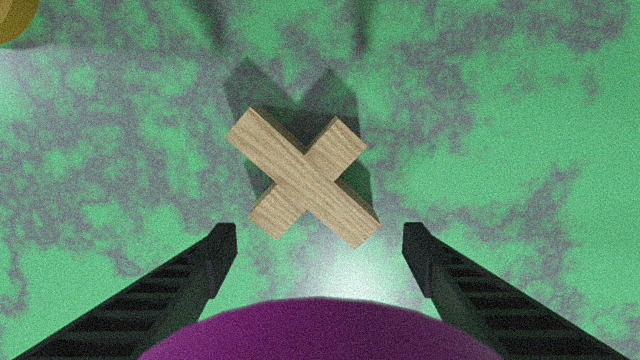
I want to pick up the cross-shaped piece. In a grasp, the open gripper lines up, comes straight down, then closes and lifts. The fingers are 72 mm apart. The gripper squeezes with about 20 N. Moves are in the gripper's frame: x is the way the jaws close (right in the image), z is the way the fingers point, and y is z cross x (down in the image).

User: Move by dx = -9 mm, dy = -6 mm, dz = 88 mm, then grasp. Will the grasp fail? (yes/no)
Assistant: no

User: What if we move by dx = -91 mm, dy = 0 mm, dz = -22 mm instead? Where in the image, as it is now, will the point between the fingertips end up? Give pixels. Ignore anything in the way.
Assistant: [75, 264]

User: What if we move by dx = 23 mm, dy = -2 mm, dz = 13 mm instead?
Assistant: [367, 222]

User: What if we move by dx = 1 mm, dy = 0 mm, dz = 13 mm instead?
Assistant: [322, 226]

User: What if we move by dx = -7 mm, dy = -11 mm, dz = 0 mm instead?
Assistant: [304, 214]
